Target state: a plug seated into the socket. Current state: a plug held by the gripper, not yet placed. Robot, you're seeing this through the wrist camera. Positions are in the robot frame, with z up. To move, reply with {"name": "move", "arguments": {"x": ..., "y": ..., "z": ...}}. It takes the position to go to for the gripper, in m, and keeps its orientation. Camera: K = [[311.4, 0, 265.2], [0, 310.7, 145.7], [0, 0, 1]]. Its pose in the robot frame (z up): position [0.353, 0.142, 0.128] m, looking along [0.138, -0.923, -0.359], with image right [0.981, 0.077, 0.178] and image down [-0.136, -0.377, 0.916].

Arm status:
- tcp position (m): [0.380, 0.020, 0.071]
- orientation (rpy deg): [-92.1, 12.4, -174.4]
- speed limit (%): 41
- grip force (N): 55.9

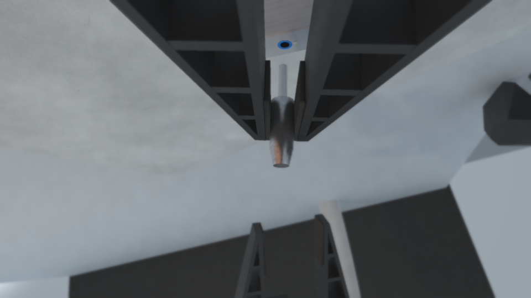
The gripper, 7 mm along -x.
{"name": "move", "arguments": {"x": 0.373, "y": 0.020, "z": 0.071}}
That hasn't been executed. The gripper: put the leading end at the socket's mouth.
{"name": "move", "arguments": {"x": 0.383, "y": 0.022, "z": 0.061}}
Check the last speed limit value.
41%
